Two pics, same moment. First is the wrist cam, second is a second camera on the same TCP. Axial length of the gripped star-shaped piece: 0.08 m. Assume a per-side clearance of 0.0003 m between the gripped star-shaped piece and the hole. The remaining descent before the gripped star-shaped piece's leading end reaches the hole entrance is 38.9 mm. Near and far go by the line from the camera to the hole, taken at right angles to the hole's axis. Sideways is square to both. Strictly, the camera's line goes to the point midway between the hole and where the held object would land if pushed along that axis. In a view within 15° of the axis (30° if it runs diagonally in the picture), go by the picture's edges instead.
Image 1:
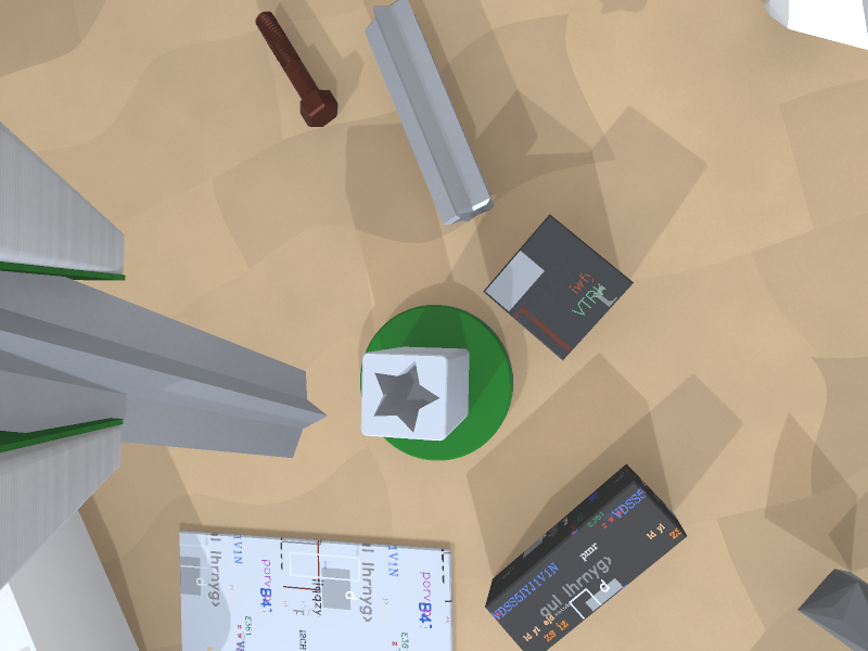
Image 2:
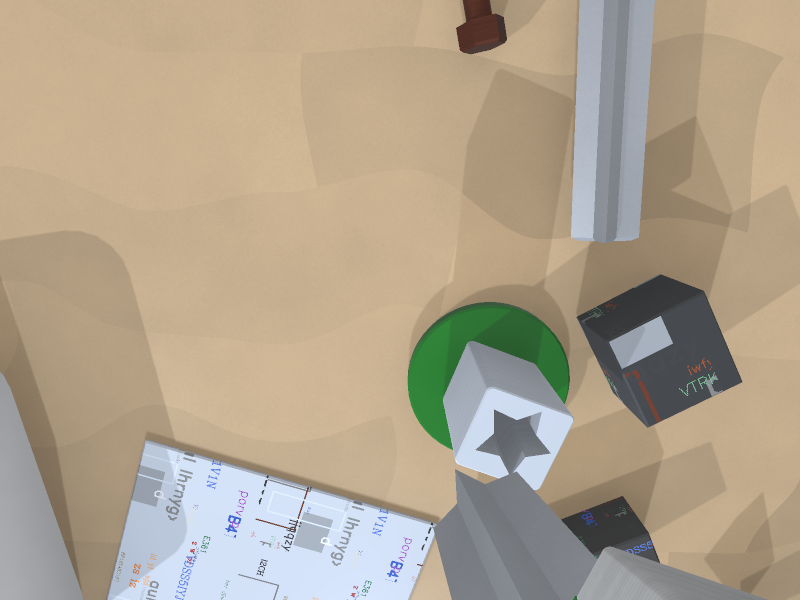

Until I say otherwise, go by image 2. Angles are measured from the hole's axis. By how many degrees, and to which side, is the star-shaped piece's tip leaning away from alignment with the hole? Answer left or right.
7 degrees, left
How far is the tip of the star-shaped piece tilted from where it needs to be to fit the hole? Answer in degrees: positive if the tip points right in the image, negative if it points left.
-7°
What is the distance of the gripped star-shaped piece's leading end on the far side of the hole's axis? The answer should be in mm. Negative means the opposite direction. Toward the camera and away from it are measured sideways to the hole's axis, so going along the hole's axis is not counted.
-10.8
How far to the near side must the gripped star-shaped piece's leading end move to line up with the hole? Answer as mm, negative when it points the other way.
-10.8
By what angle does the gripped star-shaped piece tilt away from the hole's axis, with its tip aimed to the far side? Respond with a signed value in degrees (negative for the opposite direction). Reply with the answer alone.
14
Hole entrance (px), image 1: (403, 396)
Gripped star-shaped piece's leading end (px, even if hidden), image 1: (289, 413)
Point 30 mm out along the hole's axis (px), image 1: (369, 411)
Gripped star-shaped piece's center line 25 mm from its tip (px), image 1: (223, 397)
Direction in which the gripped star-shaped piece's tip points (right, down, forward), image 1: [0.27, 0.27, 0.92]
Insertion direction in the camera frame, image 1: [0.22, -0.01, 0.98]
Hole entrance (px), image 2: (514, 440)
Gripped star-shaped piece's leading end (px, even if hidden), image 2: (482, 511)
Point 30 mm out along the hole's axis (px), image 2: (544, 509)
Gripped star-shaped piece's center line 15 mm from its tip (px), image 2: (500, 543)
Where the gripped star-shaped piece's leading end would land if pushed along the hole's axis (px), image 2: (459, 420)
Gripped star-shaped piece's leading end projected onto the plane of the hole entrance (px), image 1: (350, 393)
